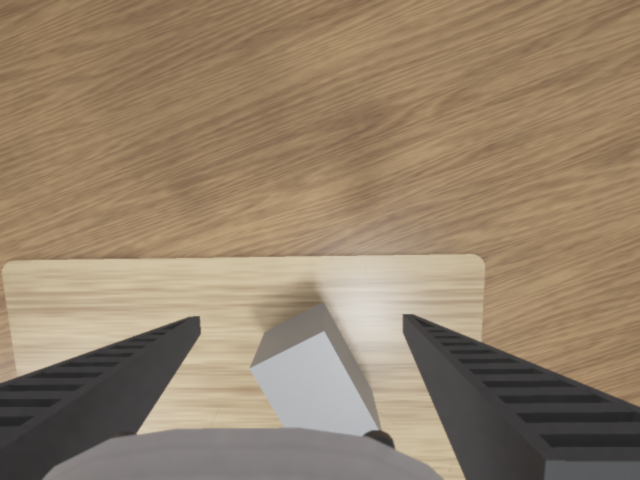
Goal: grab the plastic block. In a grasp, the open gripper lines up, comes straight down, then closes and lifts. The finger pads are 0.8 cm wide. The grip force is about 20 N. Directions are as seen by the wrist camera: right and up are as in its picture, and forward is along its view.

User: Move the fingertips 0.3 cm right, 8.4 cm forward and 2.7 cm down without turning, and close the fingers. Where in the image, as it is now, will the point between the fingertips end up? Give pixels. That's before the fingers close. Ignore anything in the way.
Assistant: [311, 333]

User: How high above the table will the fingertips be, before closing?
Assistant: 1.5 cm

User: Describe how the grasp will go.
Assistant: It's held firmly, and lifts cleanly.

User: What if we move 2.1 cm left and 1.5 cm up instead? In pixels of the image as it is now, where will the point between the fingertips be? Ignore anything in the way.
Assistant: [252, 288]

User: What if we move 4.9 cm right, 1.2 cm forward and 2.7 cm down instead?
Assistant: [408, 377]

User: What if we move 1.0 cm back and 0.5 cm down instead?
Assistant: [299, 343]

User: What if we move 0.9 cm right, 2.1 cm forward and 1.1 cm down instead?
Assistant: [322, 335]
